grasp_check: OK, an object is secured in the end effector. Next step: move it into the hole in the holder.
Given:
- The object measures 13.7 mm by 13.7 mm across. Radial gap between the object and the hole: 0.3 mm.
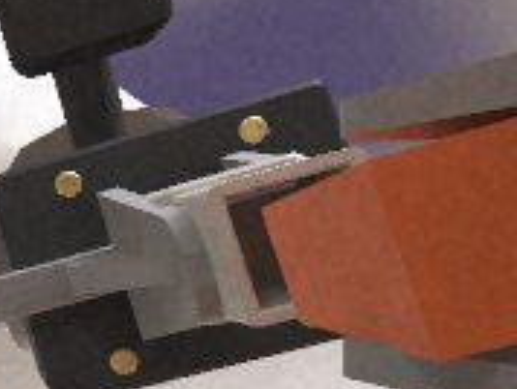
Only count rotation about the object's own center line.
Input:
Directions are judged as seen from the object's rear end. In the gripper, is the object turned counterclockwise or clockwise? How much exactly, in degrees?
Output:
counterclockwise, 16.3 degrees

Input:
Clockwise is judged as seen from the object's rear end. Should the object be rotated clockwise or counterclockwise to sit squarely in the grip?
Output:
clockwise

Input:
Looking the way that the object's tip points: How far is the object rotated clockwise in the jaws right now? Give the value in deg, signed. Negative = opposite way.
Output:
-16.3

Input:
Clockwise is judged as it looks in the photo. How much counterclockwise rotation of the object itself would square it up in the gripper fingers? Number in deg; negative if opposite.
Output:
-16.3
